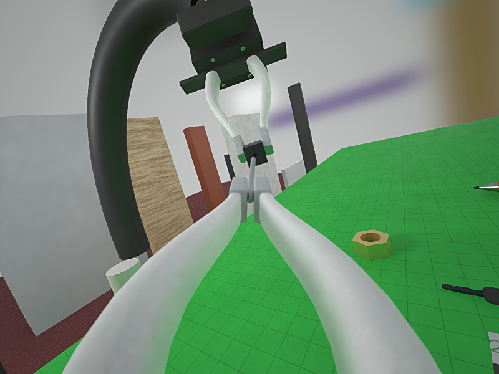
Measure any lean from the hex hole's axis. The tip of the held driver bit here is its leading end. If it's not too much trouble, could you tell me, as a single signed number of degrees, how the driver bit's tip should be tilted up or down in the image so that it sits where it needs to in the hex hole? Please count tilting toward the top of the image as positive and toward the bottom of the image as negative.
-10°
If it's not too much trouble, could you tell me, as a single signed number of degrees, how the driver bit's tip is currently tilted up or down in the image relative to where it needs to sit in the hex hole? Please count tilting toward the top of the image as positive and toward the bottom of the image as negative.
+10°
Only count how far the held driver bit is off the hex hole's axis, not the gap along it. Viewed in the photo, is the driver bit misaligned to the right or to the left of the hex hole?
Left
